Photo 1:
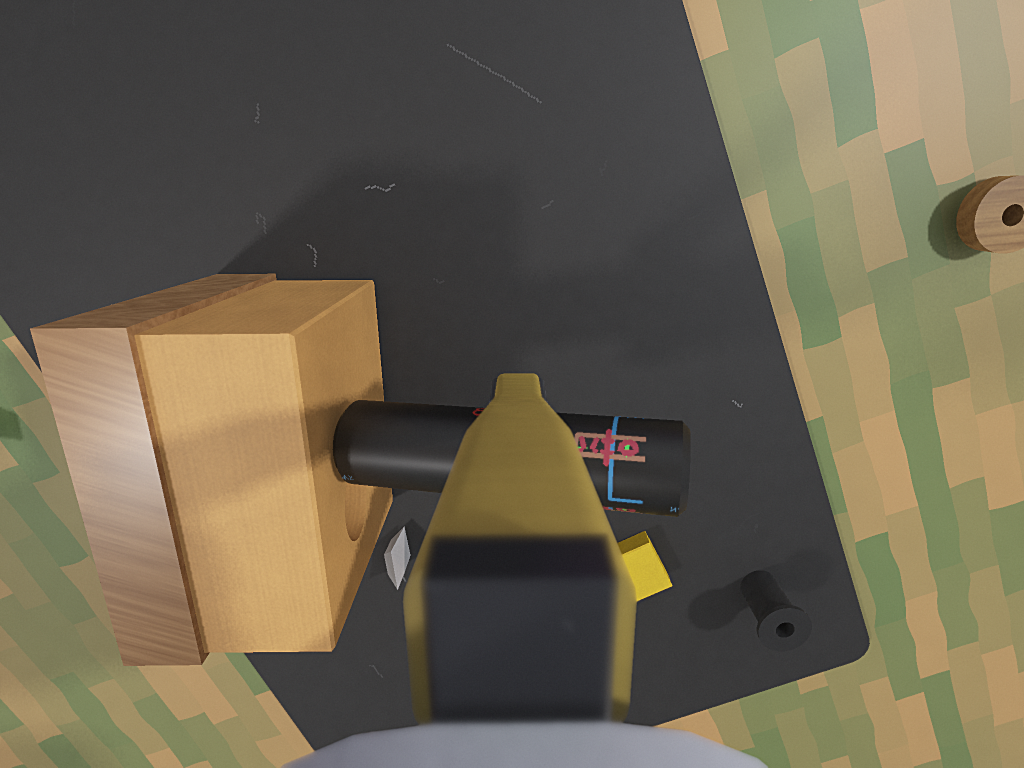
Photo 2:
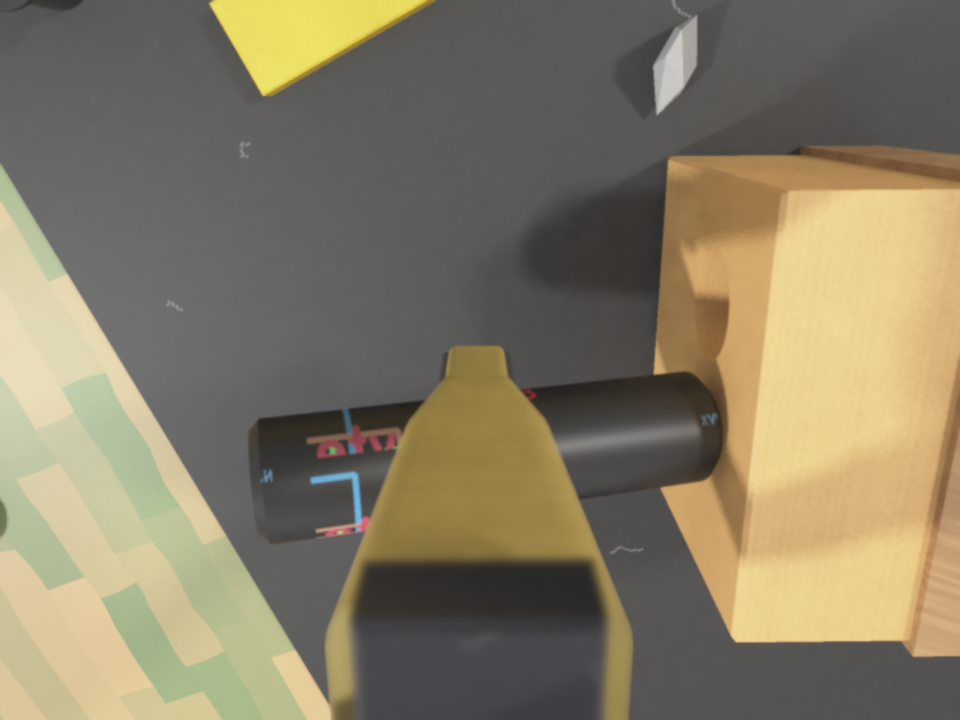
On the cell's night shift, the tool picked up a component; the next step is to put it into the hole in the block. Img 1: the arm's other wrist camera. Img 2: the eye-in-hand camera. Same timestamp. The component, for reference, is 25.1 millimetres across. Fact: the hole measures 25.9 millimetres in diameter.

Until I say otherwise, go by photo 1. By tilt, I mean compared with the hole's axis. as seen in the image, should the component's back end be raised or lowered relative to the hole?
it should be raised.
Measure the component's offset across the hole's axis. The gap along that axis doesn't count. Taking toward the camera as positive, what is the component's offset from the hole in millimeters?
20.5 mm
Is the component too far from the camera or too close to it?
Too close to the camera, by 20.5 mm.
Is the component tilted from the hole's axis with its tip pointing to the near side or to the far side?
far side
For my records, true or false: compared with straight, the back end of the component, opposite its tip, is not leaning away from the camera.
True
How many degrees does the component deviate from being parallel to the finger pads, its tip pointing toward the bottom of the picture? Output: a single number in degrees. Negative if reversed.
1
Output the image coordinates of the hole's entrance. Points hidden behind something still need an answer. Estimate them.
(356, 500)
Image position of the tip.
(351, 441)
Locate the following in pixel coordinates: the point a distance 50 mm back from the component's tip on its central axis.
(513, 454)
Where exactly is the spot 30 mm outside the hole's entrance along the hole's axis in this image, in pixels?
(447, 499)
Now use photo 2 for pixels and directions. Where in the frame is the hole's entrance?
(711, 303)
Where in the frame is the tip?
(697, 425)
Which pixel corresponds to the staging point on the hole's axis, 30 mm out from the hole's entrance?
(579, 304)
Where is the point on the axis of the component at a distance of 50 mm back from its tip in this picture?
(484, 452)
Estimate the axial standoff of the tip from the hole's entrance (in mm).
3.6 mm
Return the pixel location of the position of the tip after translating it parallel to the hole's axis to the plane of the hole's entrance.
(713, 425)
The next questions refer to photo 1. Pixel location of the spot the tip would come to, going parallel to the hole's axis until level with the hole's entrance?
(339, 441)
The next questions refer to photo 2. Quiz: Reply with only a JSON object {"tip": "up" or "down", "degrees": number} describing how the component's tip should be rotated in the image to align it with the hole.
{"tip": "down", "degrees": 5}
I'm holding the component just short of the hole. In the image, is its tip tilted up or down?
Up
